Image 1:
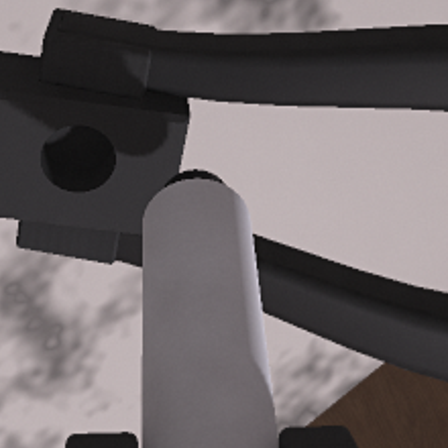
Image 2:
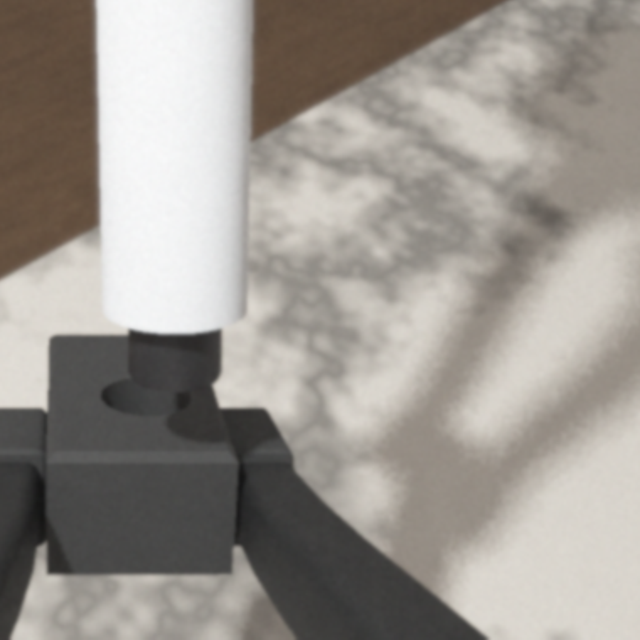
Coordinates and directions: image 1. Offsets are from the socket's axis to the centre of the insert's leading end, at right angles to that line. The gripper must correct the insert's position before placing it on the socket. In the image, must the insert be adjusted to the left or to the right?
To the left
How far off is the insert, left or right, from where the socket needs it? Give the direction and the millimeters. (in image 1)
17.7 mm right
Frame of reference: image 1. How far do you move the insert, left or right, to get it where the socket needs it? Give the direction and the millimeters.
17.7 mm left
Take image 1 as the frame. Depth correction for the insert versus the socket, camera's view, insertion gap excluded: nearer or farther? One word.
nearer
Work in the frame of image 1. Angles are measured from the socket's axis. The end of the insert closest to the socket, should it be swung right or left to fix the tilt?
It should be swung left.
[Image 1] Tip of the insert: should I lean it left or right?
Left.
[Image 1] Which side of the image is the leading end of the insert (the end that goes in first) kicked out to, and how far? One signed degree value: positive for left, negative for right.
-2°
